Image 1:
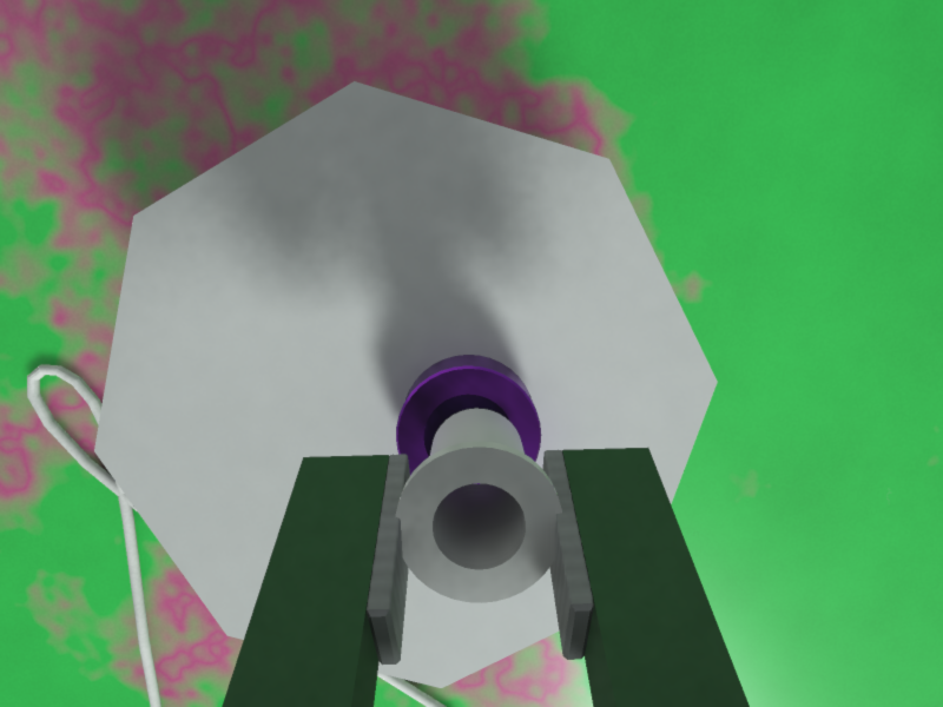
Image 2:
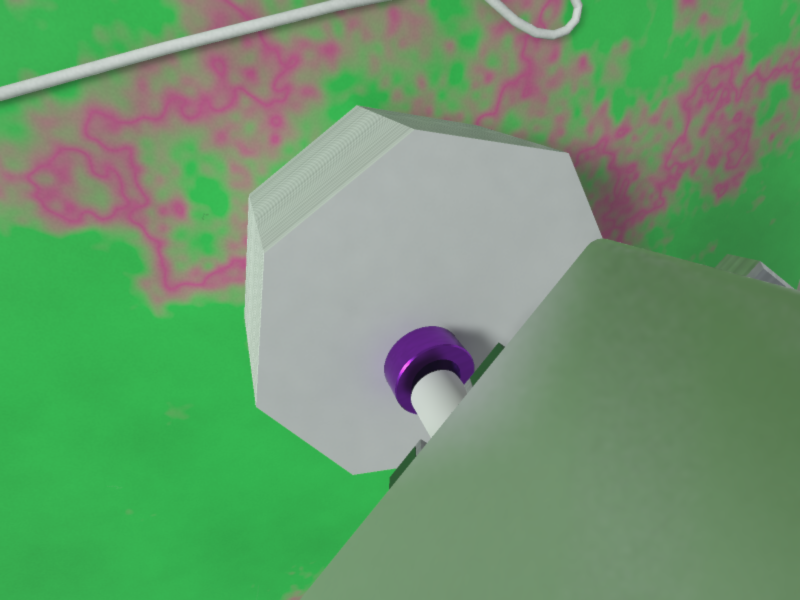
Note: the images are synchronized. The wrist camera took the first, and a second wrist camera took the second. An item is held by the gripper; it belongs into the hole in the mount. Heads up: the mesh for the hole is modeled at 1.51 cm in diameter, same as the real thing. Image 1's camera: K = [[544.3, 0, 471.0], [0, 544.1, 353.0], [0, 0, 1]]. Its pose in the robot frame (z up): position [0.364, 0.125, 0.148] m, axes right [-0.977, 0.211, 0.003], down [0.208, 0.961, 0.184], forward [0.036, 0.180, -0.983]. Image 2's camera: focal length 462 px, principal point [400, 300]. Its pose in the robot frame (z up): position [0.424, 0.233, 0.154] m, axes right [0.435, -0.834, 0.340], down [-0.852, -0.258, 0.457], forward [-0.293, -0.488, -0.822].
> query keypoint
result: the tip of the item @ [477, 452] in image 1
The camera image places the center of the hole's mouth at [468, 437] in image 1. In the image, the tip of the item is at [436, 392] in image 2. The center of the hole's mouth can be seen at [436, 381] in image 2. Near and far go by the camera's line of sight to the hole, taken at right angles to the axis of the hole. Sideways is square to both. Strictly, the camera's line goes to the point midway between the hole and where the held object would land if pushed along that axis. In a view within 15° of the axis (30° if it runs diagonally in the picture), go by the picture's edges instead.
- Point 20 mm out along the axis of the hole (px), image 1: [468, 488]
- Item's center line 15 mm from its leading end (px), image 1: [478, 492]
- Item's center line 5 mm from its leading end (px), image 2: [443, 403]
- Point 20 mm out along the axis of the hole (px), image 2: [469, 430]
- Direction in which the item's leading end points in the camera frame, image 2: [-0.34, -0.45, 0.82]
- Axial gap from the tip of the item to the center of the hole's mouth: 3.7 mm
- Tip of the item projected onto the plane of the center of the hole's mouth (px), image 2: [430, 384]
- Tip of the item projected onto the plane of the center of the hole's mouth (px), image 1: [476, 444]
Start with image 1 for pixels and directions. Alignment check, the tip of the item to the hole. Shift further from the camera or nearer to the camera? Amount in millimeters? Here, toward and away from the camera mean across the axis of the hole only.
Nearer, 1.2 mm
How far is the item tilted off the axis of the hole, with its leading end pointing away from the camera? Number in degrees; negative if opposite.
0
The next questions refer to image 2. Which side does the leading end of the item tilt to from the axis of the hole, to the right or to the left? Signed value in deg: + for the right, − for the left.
0
